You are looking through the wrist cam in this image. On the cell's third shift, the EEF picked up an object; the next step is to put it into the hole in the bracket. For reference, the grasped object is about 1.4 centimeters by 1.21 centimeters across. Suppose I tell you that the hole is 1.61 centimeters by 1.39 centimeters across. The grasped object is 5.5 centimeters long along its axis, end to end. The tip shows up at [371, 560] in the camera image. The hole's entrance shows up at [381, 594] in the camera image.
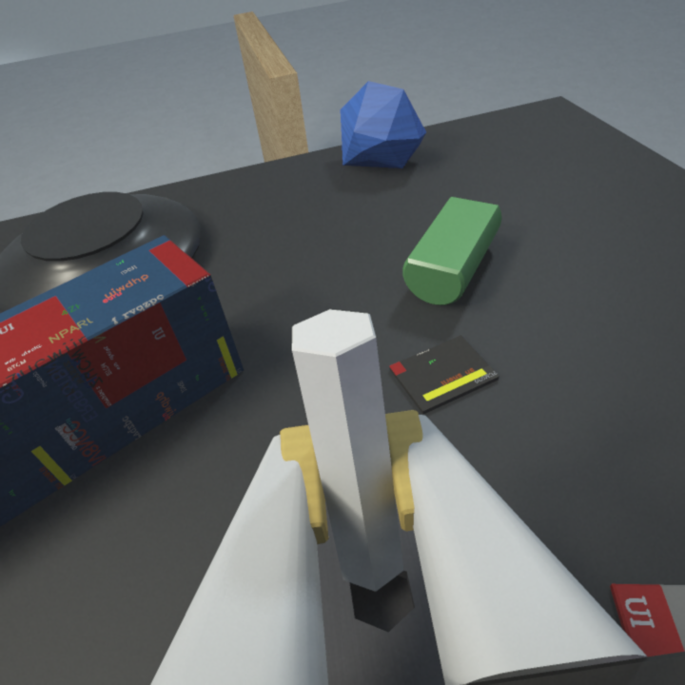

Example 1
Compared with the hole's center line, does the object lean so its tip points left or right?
right
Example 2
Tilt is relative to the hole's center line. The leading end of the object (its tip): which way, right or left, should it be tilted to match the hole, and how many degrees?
Left, 2°
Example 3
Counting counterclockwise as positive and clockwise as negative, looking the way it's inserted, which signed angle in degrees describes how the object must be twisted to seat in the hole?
2°
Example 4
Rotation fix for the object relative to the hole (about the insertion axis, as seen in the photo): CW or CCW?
CCW
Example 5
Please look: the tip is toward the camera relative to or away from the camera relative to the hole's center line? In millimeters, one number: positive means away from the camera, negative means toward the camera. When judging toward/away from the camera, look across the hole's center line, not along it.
-0.1
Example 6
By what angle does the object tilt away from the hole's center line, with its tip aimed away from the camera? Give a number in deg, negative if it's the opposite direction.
-15
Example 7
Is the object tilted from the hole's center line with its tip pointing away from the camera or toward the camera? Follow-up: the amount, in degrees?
15° toward
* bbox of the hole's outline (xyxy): [349, 561, 413, 630]
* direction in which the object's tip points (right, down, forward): [0.14, 0.85, 0.52]
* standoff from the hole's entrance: 20.7 mm
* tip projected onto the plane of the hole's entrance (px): [375, 595]
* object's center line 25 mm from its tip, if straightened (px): [363, 502]
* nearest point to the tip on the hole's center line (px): [377, 559]
